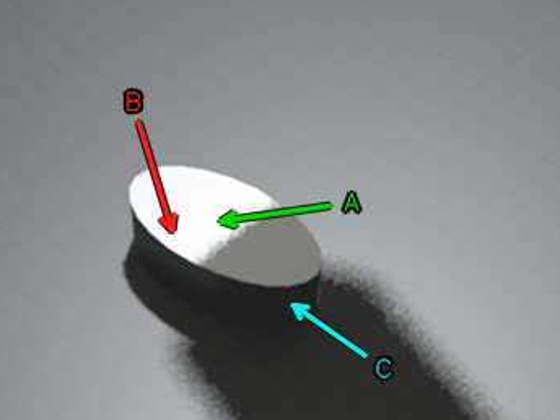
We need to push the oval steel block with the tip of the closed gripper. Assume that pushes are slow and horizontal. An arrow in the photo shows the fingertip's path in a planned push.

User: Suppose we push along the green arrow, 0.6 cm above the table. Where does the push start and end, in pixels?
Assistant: From (329, 205) to (221, 221)

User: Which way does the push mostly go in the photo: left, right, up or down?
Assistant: left

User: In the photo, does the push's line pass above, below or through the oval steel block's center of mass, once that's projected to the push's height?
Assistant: Above it

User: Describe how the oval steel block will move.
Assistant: It slides, and turns counterclockwise by about 20° (seen from above).
